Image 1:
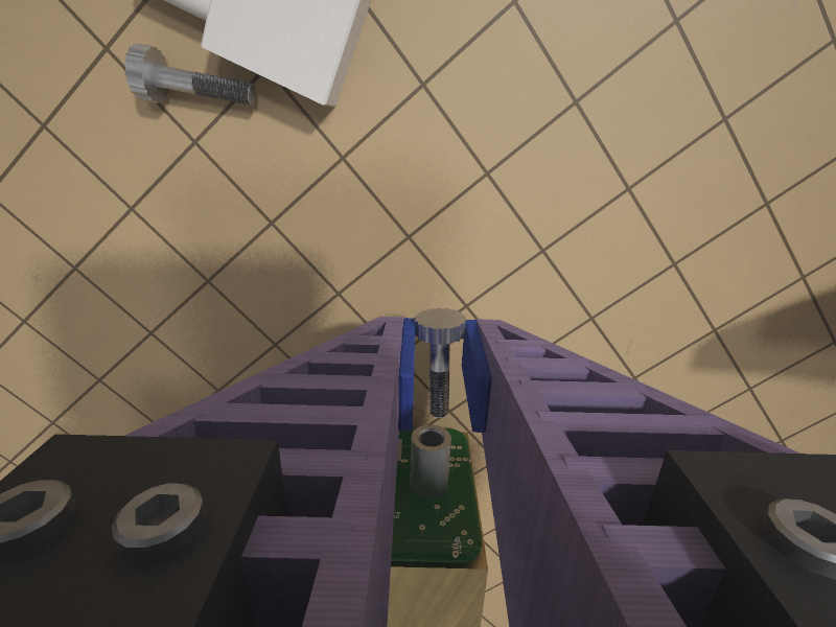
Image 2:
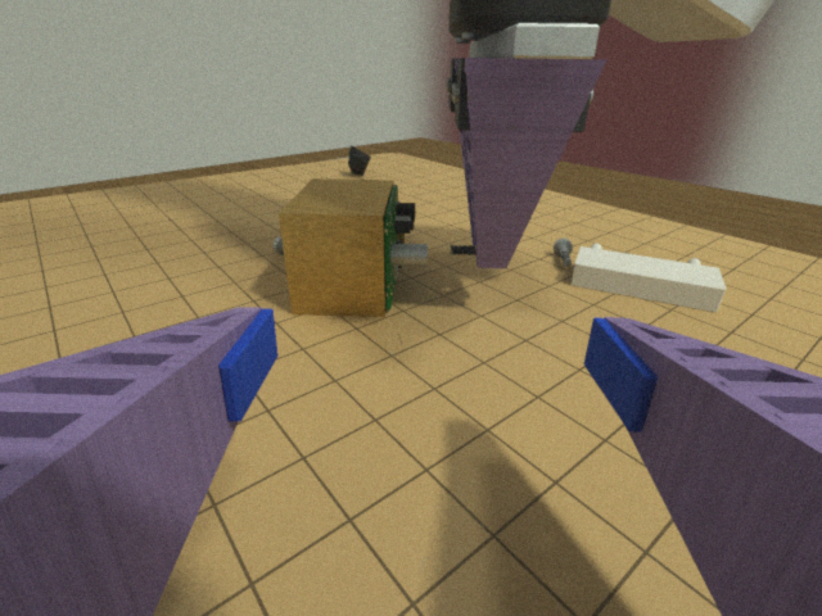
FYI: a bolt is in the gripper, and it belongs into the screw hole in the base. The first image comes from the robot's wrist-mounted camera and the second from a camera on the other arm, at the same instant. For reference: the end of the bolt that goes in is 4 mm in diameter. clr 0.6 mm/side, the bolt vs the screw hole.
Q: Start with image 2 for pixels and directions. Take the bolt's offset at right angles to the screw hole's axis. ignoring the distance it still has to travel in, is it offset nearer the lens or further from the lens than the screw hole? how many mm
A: nearer the lens, 2.2 mm

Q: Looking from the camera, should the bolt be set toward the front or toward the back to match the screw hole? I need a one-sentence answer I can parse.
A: It should be set toward the back.

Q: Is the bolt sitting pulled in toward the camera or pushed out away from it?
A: Pulled in toward the camera, 2.2 mm.

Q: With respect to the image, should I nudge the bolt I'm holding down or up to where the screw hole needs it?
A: down
